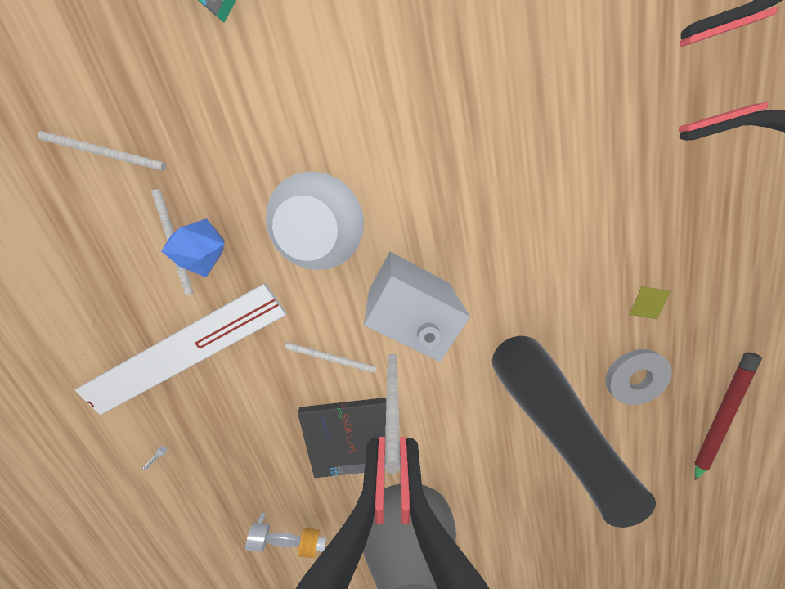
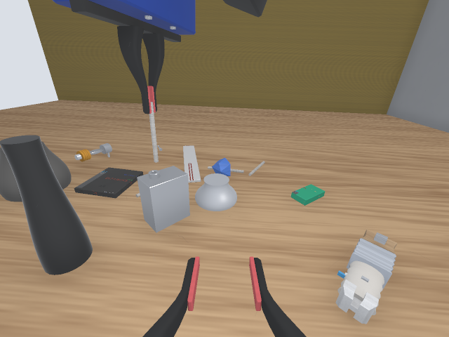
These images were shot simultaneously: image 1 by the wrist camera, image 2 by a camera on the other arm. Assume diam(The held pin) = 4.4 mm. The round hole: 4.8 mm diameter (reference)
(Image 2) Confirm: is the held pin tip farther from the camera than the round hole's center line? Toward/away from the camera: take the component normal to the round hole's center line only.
yes
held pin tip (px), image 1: [392, 358]
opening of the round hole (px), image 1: [429, 338]
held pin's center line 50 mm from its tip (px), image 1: [392, 439]
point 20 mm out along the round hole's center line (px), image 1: [436, 361]
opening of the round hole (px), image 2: [153, 172]
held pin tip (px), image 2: [156, 161]
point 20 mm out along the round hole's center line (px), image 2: [151, 153]
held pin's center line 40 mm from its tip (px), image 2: [152, 123]
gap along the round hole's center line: 0.0029 m
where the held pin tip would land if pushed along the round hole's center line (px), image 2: [156, 164]
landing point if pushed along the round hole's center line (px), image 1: [392, 354]

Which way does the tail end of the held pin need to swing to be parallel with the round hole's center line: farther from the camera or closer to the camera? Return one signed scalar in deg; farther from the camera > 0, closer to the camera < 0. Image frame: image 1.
+0.6
